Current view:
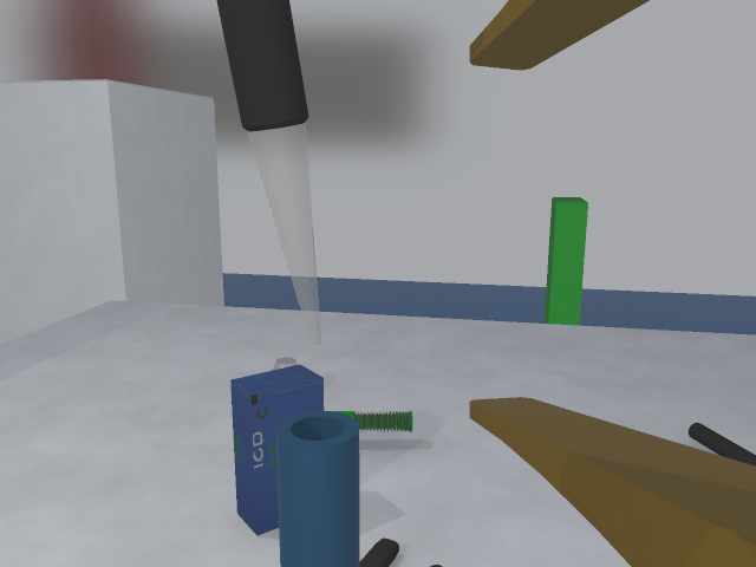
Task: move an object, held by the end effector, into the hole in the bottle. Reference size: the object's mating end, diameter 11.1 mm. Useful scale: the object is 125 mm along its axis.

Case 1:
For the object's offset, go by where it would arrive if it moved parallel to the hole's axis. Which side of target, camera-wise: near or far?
Near.
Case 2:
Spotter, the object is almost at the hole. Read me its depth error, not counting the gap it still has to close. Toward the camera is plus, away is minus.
+2.9 mm
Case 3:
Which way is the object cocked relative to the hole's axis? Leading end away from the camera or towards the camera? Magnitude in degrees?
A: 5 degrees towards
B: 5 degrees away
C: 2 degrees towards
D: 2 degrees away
B
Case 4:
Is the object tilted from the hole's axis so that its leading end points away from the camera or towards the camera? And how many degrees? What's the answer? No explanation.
5 degrees away
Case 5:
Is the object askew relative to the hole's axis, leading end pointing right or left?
right
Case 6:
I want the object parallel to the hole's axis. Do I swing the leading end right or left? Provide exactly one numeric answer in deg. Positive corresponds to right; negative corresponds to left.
-9
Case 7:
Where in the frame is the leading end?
(316, 343)
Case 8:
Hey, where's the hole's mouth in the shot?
(317, 427)
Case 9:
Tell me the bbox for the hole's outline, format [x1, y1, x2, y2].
[290, 416, 345, 440]
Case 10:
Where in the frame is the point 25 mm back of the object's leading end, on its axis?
(295, 231)
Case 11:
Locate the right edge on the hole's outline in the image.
(345, 426)
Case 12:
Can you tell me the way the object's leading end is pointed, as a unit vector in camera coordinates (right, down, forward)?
[0.14, 0.94, 0.31]
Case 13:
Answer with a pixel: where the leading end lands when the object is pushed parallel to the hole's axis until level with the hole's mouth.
(318, 433)
